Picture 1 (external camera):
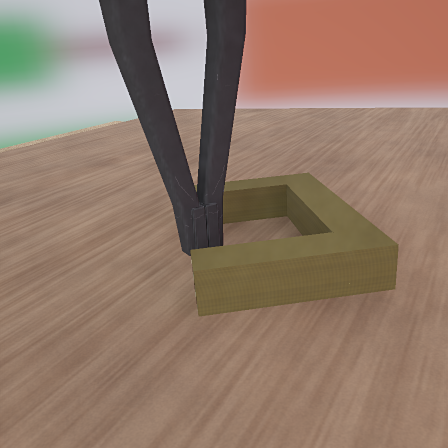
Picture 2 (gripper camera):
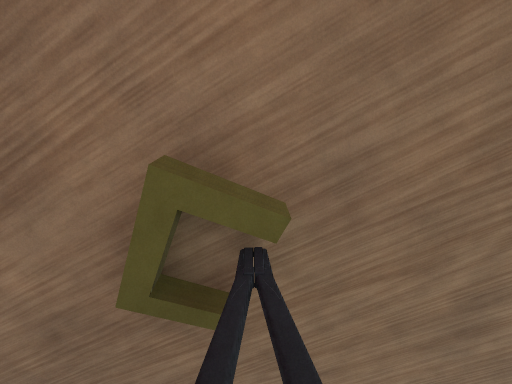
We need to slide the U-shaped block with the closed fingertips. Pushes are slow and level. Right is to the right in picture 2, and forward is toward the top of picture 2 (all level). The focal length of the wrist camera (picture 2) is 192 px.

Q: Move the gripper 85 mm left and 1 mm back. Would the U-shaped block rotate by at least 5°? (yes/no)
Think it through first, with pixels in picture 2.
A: The push goes from (253, 254) to (118, 258).
In picture 2, it goes mostly left.
The center of mass is at (184, 252).
The push's line passes through the center of mass.
Pushing left, through the center of mass, slides it with almost no turn.
Answer: no

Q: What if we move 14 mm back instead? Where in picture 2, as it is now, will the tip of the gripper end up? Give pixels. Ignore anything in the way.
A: (253, 270)
